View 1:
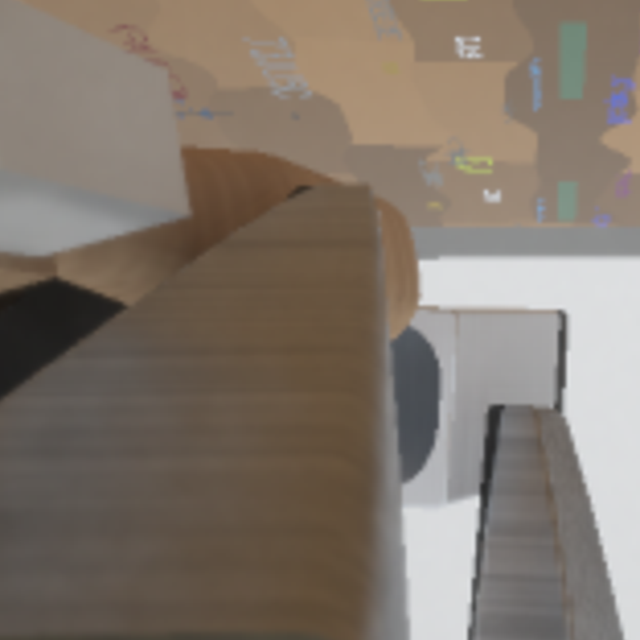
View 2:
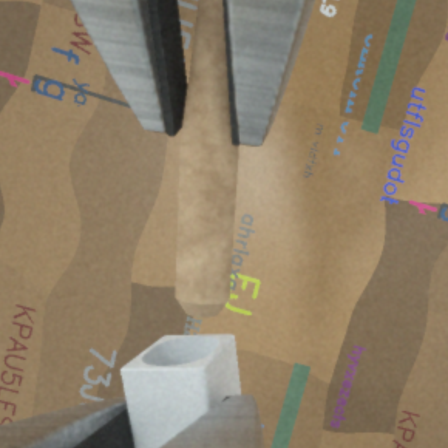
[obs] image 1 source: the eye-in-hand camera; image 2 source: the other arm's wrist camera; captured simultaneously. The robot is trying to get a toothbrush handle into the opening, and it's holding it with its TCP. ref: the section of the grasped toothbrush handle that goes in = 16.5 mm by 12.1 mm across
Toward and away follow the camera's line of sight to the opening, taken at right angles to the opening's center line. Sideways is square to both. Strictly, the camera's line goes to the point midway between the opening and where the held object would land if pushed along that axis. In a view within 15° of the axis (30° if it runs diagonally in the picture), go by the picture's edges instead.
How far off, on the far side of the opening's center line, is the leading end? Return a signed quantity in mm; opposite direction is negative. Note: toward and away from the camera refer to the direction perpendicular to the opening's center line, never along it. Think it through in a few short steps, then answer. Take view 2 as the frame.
View 2: leading end at (202, 311), opening at (181, 350)
View 1: leading end at (372, 273), opening at (379, 404)
Let g be the gap along the axis, d the offset away from view 2's camera, and s the offset to the right in view 2
s ≈ 5.6 mm
In view 2 it looks 8.5 mm out along the axis: 0.95 g + 0.31 d - 0.01 s = 8.5
In view 1 it looks -14.2 mm across the axis (down is positive): -0.97 d - 0.24 s = -14.2
Solving: g = 4.7 mm, d = 13.3 mm
Answer: 13.3

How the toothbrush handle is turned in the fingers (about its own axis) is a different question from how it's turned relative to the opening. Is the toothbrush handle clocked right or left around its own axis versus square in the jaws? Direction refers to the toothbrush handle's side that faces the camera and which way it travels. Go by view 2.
right

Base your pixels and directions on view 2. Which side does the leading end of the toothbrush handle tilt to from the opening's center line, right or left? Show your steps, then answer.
Leading end at (202, 311)
50 mm back along its center line: (213, 89)
If it were straight, that would be at (172, 85)
The difference has a component of 39.8 px right
At about 4.91 px/mm, that's 39.8 / 4.91 = 8.1 mm
Its rear end leans asin(8.1 / 50) = 9° that way, so its leading end points left
Answer: left

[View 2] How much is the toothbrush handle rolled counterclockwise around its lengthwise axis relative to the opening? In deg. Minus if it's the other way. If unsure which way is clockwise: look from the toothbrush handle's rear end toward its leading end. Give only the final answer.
17

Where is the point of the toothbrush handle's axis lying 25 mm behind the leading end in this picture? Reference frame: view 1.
(298, 256)

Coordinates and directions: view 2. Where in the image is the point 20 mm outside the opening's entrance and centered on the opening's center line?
(168, 259)

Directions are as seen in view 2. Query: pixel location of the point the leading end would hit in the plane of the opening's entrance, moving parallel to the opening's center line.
(204, 329)

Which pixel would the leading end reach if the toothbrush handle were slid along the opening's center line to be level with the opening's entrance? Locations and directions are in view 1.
(390, 274)
